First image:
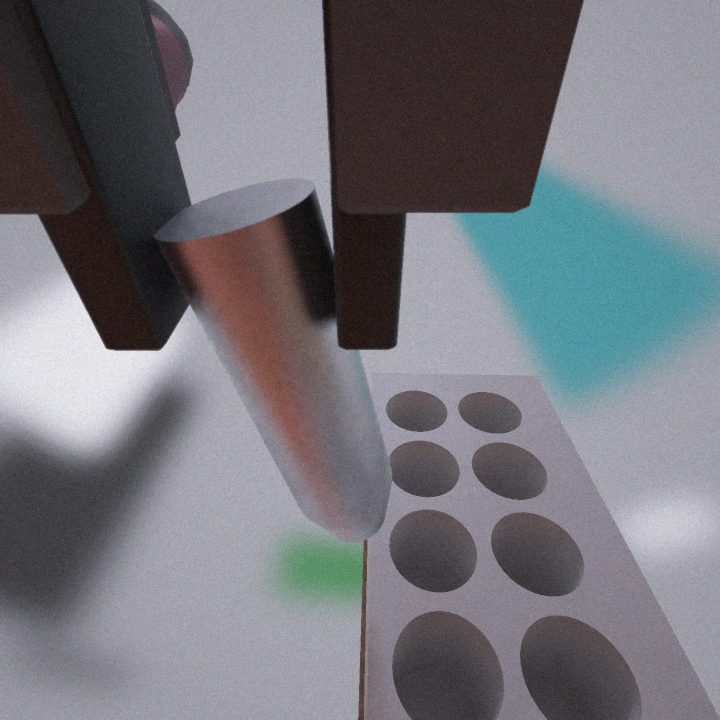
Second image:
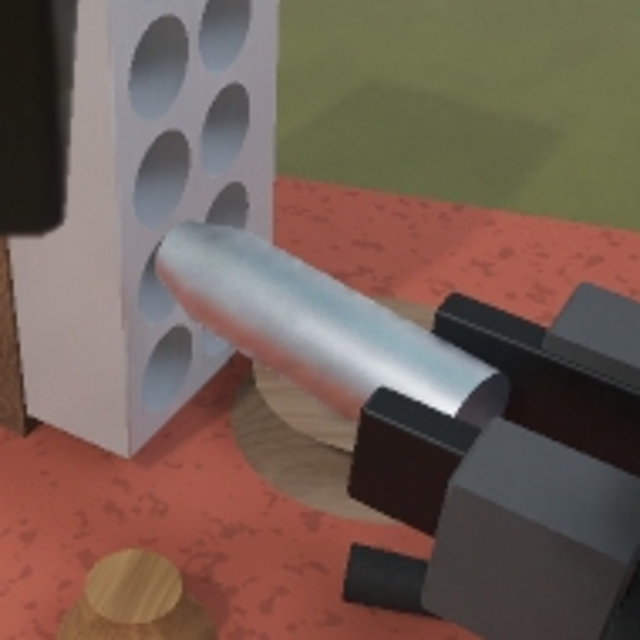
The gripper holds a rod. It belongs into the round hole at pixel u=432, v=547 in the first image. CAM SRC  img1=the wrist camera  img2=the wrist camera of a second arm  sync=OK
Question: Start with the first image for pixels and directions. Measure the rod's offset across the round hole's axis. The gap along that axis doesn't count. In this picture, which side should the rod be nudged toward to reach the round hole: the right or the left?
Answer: It should be nudged toward the right.
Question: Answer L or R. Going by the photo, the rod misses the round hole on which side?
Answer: L
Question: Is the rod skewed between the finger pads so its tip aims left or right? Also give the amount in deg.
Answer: Right, 12 degrees
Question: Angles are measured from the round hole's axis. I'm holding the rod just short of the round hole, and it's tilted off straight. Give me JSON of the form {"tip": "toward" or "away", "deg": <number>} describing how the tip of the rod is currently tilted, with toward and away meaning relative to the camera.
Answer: {"tip": "away", "deg": 4}
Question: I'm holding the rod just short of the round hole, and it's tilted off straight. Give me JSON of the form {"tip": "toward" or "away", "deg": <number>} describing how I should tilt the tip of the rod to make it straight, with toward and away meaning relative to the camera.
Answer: {"tip": "toward", "deg": 4}
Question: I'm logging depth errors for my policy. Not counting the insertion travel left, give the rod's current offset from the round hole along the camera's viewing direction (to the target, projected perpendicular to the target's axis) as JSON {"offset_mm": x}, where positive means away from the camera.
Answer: {"offset_mm": -5}
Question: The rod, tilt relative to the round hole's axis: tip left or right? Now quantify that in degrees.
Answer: Right, 12 degrees
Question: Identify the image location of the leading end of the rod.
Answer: [356, 513]
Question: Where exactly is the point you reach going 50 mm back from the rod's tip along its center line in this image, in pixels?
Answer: [294, 356]
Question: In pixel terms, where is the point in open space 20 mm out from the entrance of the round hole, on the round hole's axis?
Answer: [440, 502]
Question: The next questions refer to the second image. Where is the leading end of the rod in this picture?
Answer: [178, 251]
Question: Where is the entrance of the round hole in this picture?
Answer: [162, 179]
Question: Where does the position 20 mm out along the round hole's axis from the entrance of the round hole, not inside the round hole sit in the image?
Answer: [236, 201]
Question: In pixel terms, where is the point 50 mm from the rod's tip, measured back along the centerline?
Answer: [360, 359]
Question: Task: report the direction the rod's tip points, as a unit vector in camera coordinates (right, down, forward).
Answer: [-0.69, -0.43, 0.58]
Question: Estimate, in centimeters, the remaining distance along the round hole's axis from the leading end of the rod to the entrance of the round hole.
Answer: 1.8 cm
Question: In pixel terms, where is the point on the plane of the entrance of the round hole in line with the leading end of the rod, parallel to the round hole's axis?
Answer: [111, 228]
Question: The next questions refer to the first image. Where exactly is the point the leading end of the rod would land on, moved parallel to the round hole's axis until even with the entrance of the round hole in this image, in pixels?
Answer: [357, 553]
